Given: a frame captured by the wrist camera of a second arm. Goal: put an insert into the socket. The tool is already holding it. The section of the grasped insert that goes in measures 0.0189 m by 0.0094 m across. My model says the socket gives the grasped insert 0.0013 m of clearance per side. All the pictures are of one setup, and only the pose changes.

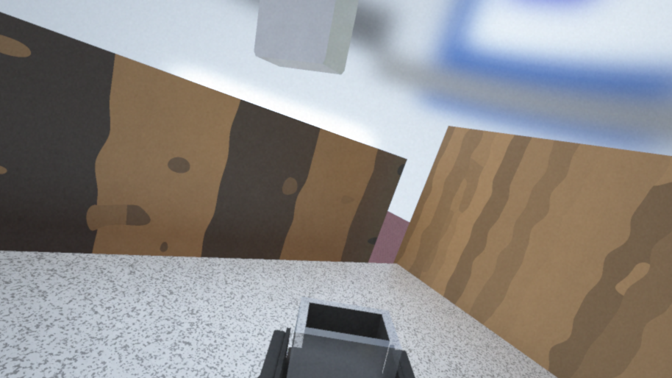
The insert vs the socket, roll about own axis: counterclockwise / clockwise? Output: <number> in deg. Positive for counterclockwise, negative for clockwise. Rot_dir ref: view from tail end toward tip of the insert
-27
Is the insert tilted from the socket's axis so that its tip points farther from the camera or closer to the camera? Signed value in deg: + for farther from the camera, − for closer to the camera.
5
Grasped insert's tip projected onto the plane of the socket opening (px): (266, 305)

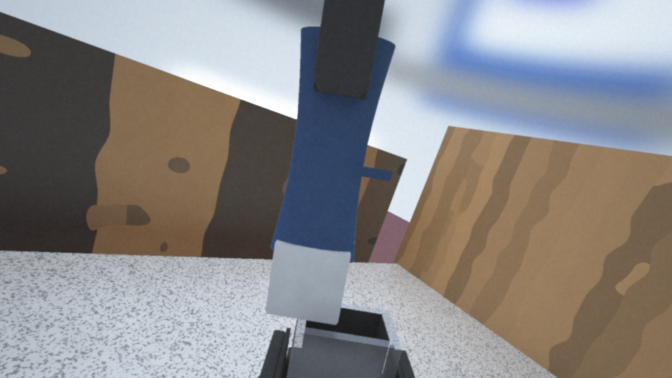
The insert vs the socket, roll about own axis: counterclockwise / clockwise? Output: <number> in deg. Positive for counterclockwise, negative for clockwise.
0
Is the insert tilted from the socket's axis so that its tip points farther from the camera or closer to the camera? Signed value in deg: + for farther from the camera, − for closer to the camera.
-2
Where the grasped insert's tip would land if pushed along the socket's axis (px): (302, 311)

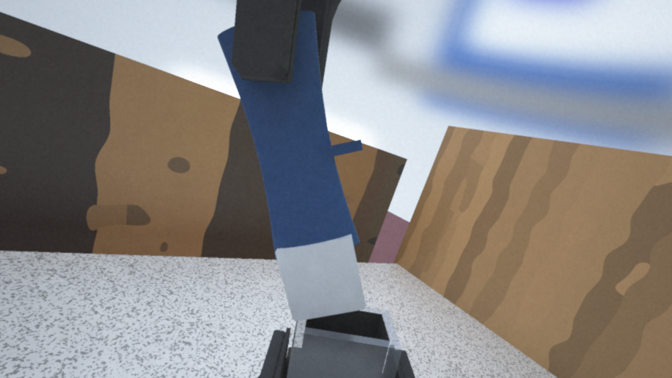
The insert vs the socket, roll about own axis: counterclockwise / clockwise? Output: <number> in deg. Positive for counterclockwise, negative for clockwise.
-1
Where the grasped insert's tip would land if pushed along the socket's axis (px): (327, 317)

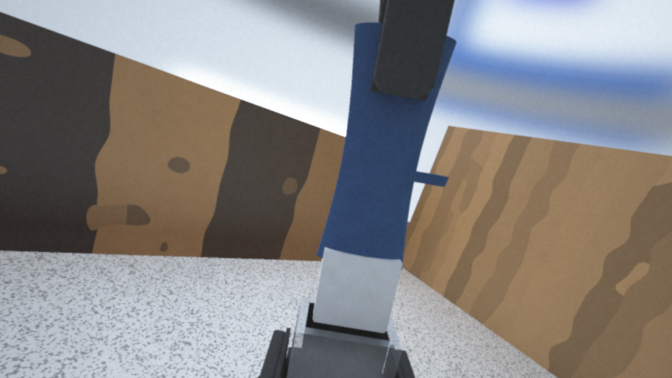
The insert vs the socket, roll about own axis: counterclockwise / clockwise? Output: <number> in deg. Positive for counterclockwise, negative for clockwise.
0
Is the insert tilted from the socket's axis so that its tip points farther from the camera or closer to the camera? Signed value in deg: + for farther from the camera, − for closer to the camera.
0
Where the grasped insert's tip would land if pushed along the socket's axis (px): (347, 321)

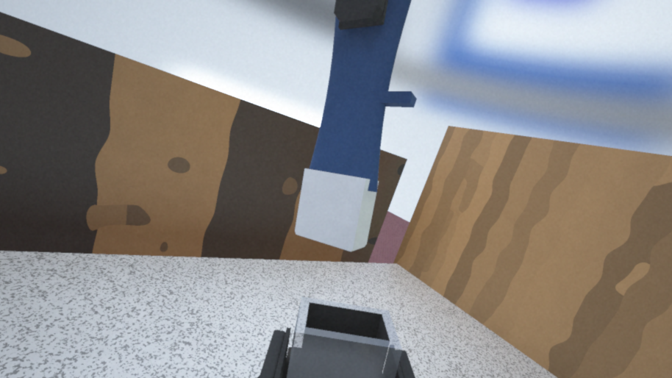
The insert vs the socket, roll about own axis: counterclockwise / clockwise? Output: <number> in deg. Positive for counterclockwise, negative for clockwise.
-30
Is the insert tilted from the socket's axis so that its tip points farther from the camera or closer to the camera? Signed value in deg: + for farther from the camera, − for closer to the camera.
-5
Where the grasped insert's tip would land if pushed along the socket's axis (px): (319, 298)

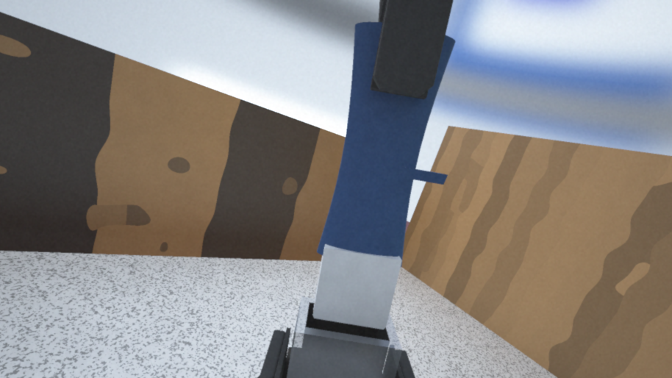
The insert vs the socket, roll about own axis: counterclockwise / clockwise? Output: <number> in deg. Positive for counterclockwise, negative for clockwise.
0
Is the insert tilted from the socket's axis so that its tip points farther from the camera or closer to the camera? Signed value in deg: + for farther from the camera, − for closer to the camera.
0
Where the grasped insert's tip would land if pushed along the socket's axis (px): (346, 320)

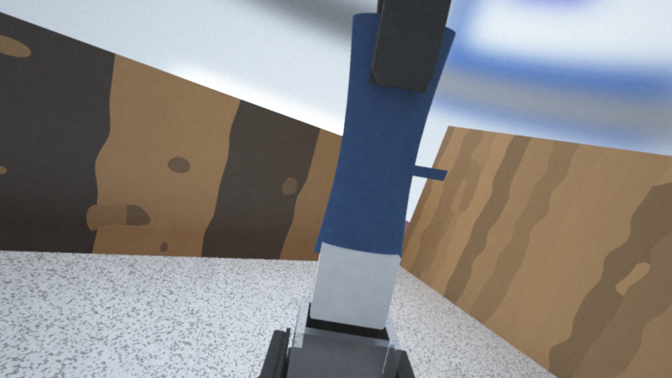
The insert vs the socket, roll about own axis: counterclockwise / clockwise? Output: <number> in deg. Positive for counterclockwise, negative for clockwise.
0
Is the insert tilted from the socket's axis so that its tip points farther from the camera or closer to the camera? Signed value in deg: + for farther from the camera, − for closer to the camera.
0
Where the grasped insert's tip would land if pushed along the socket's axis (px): (343, 323)
